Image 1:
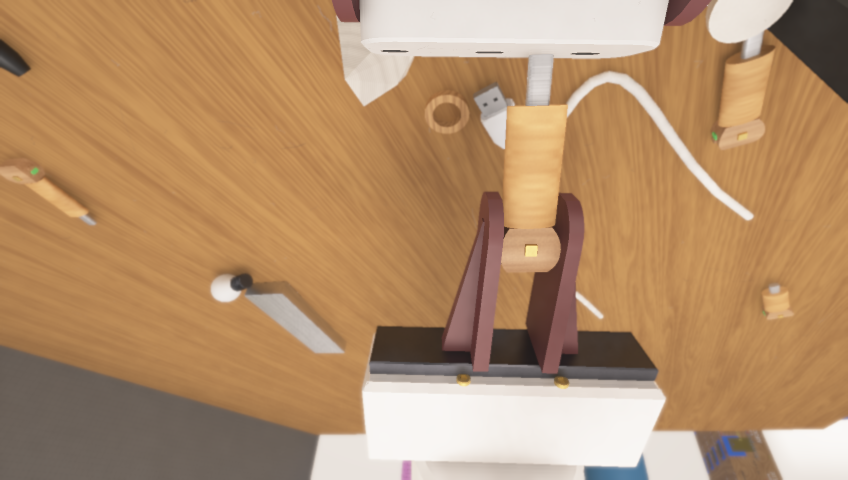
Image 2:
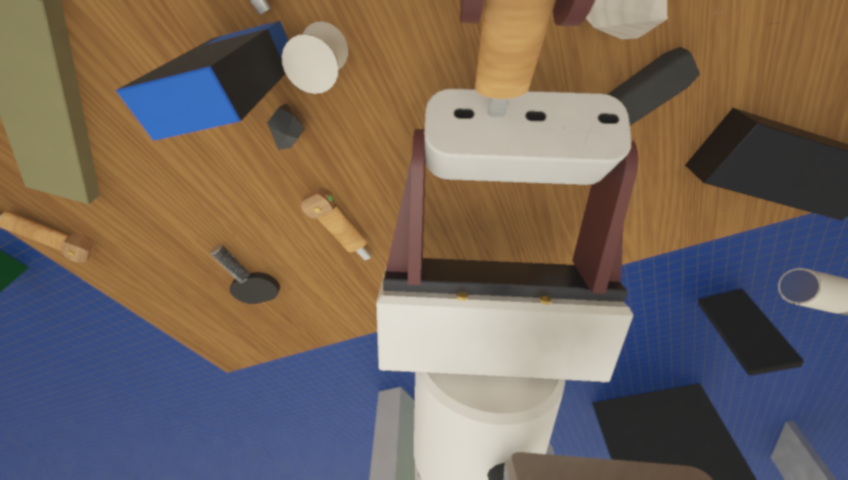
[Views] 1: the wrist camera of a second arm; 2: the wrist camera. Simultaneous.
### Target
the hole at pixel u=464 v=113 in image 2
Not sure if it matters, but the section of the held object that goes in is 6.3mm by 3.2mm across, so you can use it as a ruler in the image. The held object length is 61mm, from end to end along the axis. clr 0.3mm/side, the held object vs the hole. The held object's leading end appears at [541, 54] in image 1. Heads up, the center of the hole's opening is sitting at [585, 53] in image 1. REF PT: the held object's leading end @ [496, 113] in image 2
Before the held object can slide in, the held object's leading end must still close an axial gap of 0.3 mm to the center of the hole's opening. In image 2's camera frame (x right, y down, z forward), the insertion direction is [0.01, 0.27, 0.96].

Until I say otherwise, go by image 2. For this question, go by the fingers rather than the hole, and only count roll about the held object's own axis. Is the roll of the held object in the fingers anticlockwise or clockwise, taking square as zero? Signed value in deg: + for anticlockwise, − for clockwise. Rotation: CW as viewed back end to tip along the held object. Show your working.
Across its tip, its midline runs from [487, 113] to [505, 113]
Square in the fingers, that would run from [487, 113] to [505, 113]
So it's rolled about 0°
So: 0
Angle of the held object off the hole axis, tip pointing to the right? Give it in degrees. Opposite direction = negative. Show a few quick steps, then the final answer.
Tip at [496, 113]
30 mm back along its center line: [511, 40]
If it were straight, that would be at [517, 43]
The difference has a component of 5.9 px to the left
At about 3.87 px/mm, that's 5.9 / 3.87 = 1.5 mm
Its back end leans asin(1.5 / 30) = 3° that way, so its tip points to the right
So: 3
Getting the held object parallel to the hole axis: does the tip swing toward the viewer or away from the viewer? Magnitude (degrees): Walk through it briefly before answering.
Tip at [496, 113]
30 mm back along its center line: [511, 40]
If it were straight, that would be at [517, 43]
The difference has a component of 2.2 px away from the viewer
At about 3.11 px/mm, that's 2.2 / 3.11 = 0.7 mm
Its back end leans asin(0.7 / 30) = 1° that way, so its tip points toward the viewer
So: 1° away
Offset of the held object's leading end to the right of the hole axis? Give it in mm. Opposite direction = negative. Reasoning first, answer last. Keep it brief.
Tip at [496, 113], hole at [464, 113]
Gap along the axis ≈ 0.3 mm
Pushed straight in, it lands at [496, 113]
Its miss has a component of 31.6 px to the right
Scale that way ≈ 2.95 px/mm
Offset = 31.6 / 2.95 = 10.7 mm
So: 10.7
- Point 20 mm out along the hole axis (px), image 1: [572, 135]
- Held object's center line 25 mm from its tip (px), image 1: [533, 153]
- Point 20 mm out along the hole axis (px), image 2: [470, 71]
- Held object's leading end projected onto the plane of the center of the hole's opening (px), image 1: [541, 53]
